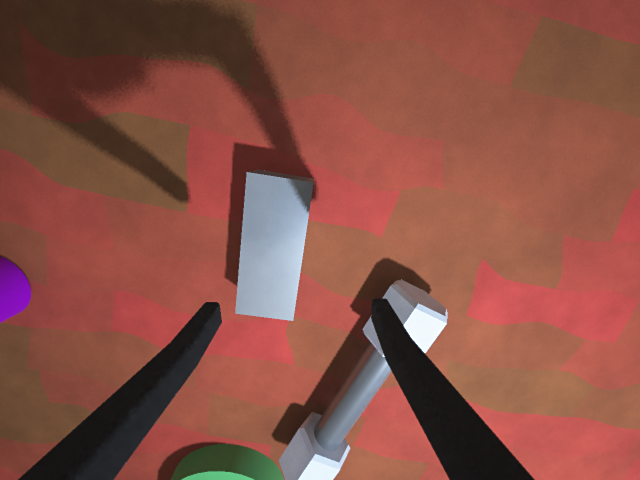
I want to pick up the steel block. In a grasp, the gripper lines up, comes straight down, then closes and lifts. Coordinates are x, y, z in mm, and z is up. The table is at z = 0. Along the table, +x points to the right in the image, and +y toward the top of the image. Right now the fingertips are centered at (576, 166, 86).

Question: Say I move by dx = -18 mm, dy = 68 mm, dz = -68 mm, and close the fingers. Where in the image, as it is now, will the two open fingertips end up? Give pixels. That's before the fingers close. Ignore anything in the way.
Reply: (216, 156) and (327, 155)

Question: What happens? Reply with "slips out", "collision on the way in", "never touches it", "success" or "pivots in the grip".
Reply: never touches it

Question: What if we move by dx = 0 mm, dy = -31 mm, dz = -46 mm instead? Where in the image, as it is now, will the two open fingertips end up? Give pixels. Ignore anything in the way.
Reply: (248, 317) and (355, 315)

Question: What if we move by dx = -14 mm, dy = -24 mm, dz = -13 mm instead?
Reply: (205, 340) and (337, 337)

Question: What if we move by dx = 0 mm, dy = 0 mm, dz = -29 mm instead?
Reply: (237, 285) and (361, 283)
